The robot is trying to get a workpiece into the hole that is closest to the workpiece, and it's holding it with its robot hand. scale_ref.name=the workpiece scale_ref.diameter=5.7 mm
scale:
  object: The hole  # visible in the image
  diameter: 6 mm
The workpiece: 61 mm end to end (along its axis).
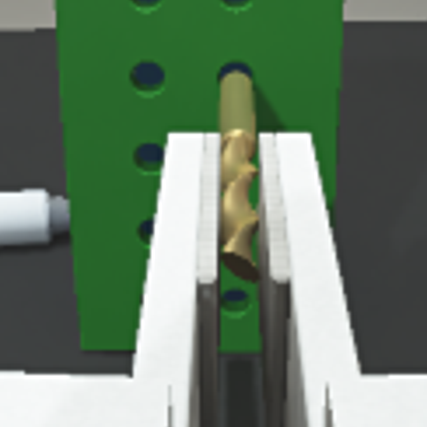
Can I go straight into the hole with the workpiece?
Yes. It's lined up and straight, so push it straight in.
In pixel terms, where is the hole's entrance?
(236, 78)
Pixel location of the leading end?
(236, 86)
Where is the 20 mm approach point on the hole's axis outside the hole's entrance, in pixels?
(237, 119)
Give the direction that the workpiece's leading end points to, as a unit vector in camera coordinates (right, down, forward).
[0.00, -0.35, 0.94]
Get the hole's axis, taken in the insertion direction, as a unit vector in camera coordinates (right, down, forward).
[0.00, -0.34, 0.94]
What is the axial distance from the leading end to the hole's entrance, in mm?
4.1 mm
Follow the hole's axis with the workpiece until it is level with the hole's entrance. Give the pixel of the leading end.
(236, 79)
